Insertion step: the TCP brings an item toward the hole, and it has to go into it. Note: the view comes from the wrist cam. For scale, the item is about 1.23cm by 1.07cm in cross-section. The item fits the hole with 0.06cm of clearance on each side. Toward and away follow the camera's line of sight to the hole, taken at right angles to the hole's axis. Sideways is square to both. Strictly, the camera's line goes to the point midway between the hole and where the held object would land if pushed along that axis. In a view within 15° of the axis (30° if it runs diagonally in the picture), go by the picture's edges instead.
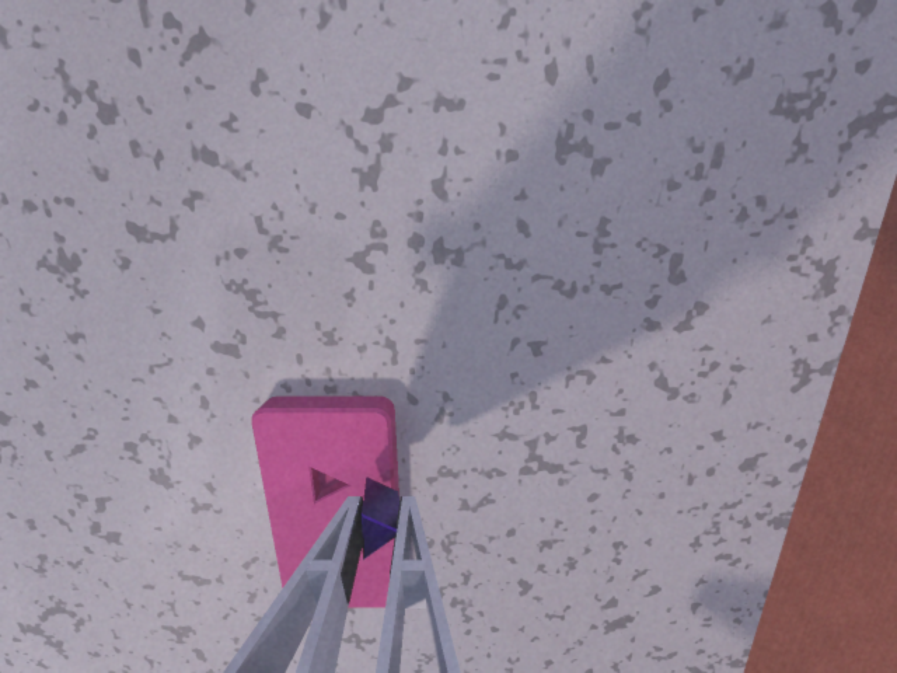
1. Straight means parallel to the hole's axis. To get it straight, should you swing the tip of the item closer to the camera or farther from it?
closer
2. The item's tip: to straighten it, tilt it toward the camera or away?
Toward, by 20°.
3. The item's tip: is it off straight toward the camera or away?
Away, by 20°.
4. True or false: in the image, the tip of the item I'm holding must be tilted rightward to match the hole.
True
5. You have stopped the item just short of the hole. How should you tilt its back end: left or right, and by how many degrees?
Left, 3°
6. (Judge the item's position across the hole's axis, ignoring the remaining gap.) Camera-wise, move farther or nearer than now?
Farther
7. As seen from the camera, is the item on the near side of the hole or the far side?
near
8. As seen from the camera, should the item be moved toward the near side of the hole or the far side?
far
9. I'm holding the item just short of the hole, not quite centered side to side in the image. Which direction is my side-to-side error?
Rightward.
